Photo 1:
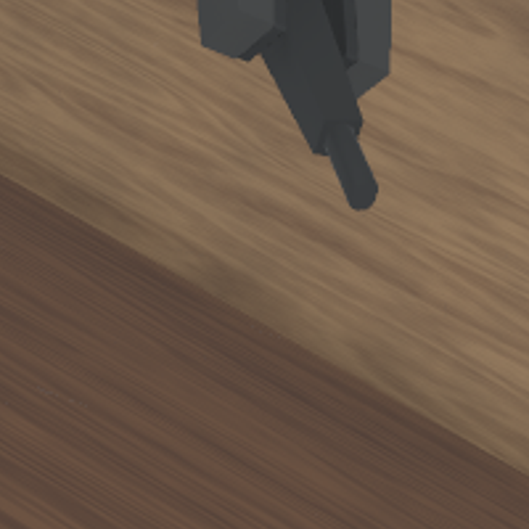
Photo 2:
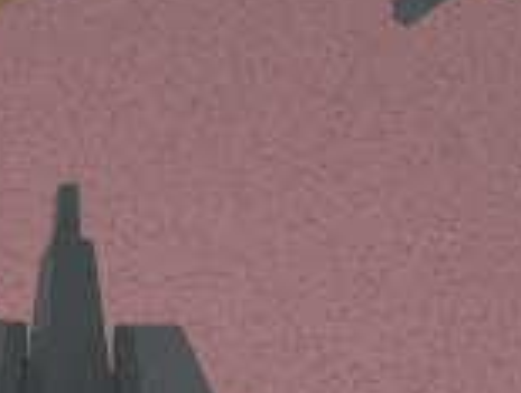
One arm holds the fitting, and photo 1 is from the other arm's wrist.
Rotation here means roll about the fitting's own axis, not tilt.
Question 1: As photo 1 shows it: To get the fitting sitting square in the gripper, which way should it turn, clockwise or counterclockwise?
Clockwise
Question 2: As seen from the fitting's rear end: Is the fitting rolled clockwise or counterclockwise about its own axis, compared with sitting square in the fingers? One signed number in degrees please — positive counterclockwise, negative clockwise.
-19
